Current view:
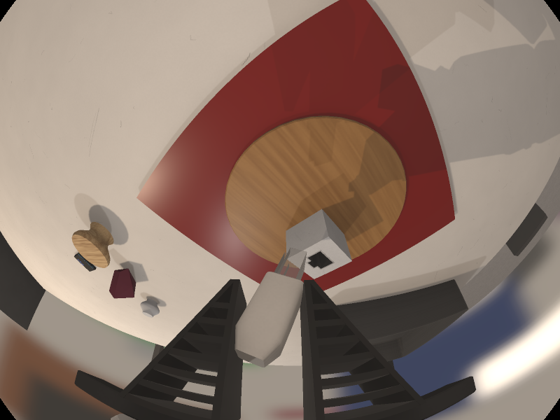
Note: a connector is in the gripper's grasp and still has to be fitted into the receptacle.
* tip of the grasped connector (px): (297, 259)
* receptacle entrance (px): (320, 260)
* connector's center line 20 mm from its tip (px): (279, 298)
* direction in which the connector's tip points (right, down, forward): [0.35, -0.49, 0.80]
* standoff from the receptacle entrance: 10 mm
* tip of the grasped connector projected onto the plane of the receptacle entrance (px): (296, 240)

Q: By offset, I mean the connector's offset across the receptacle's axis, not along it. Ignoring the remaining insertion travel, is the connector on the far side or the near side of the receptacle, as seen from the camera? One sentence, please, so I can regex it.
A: It is on the near side.

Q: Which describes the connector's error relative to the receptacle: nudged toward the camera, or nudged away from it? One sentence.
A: It's nudged toward the camera.

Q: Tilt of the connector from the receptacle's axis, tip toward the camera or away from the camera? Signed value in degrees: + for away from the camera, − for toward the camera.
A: 10

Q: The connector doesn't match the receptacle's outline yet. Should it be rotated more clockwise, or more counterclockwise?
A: It should be rotated more counterclockwise.

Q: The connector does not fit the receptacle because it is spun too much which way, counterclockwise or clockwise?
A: clockwise

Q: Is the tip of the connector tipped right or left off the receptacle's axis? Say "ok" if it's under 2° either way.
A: right

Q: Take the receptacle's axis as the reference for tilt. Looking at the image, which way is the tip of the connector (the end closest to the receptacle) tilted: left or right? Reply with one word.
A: right
